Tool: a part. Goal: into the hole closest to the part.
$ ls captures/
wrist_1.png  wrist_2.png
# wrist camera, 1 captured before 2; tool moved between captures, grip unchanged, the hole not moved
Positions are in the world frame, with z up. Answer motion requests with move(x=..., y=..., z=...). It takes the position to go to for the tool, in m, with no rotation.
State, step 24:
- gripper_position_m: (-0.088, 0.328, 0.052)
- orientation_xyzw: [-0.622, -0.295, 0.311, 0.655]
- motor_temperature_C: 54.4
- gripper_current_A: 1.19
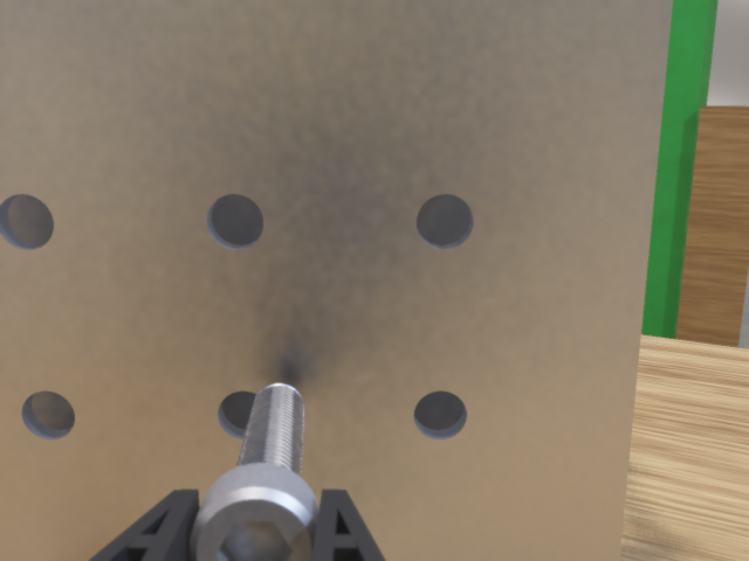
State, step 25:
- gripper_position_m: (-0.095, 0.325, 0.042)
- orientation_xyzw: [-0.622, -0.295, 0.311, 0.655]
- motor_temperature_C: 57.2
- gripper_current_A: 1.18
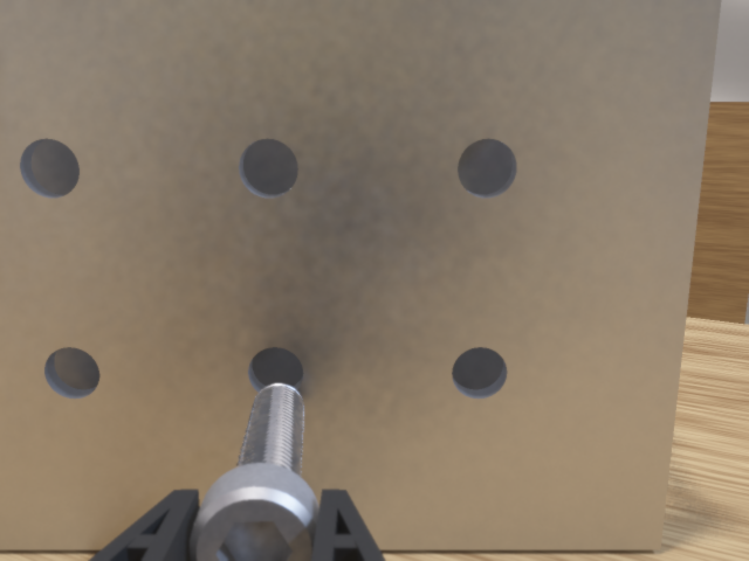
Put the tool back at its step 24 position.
move(x=-0.088, y=0.328, z=0.052)

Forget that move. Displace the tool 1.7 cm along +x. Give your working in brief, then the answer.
Now at (-0.095, 0.325, 0.042)
Move by (0.017, 0.000, 0.000)
x: -0.095 + 0.017 = -0.078
y: 0.325 + 0.000 = 0.325
z: 0.042 + 0.000 = 0.042
=> move(x=-0.078, y=0.325, z=0.042)
